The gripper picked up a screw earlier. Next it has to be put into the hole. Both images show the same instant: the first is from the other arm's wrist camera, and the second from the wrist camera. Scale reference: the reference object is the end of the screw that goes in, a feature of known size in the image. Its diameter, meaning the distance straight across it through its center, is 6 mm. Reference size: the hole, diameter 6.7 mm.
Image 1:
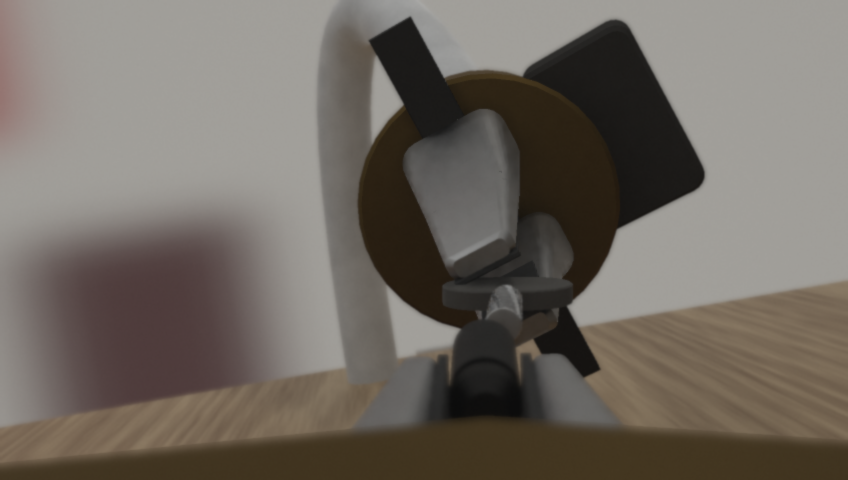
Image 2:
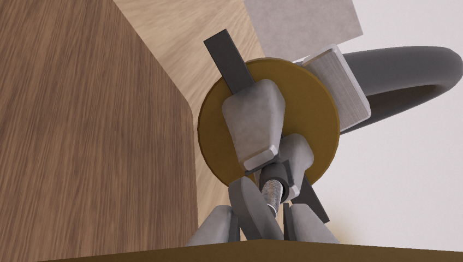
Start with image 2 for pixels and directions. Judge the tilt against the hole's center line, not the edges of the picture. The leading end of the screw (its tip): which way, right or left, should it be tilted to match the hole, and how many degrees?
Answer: Left, 6°
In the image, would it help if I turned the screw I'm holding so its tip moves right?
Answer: No
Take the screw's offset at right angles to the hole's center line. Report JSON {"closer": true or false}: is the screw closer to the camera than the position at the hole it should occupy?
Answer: {"closer": true}
